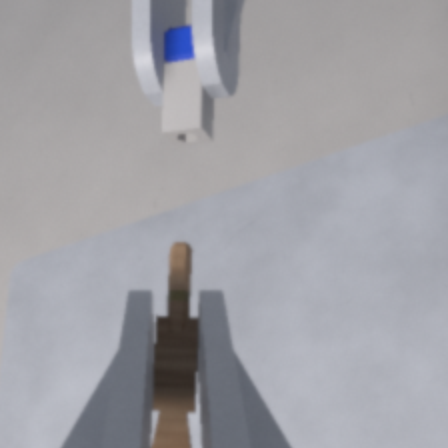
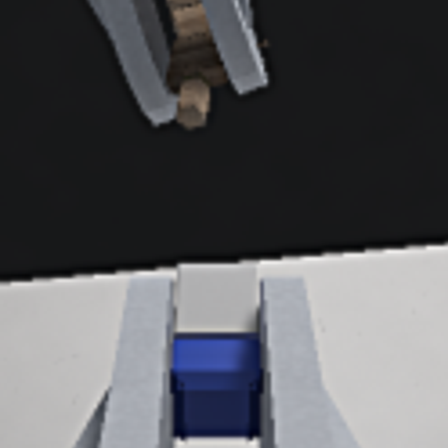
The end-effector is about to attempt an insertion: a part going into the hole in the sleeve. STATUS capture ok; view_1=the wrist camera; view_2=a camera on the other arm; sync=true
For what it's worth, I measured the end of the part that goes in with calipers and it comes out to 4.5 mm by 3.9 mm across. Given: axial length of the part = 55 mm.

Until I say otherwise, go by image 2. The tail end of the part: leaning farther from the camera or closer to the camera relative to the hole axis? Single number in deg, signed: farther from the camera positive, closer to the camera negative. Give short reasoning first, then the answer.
Tip at [190, 116]
30 mm back along its center line: [201, 48]
If it were straight, that would be at [194, 45]
The difference has a component of 2.6 px farther from the camera
At about 6.55 px/mm, that's 2.6 / 6.55 = 0.4 mm
Its tail end leans asin(0.4 / 30) = 1° that way, so its tip points closer to the camera
Final answer: 1
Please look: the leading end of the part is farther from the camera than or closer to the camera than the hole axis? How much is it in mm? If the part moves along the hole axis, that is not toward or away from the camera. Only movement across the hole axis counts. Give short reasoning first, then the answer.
Image 2: tip at [190, 116], hole at [216, 295]
Image 1: tip at [181, 243], hole at [187, 137]
Let g be the gap along the axis, d the offset away from image 2's camera, and s the offset to the right in image 2
s ≈ -3.7 mm
In image 2 it looks 23.2 mm out along the axis: 0.49 g - 0.87 d - 0.02 s = 23.2
In image 1 it looks 19.7 mm out along the axis: 0.93 g + 0.35 d + 0.14 s = 19.7
Solving: g = 26.2 mm, d = -11.8 mm
Final answer: 11.8 mm closer
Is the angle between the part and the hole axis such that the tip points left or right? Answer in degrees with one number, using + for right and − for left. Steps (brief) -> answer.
Tip at [190, 116]
30 mm back along its center line: [201, 48]
If it were straight, that would be at [194, 45]
The difference has a component of 6.8 px right
At about 6.61 px/mm, that's 6.8 / 6.61 = 1.0 mm
Its tail end leans asin(1.0 / 30) = 2° that way, so its tip points left
Final answer: -2
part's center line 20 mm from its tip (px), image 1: [176, 346]
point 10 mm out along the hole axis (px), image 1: [187, 182]
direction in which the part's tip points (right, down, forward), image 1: [0.04, -1.00, 0.07]
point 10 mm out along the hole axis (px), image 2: [216, 256]
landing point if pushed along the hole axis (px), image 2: [186, 201]
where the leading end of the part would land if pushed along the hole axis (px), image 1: [183, 113]
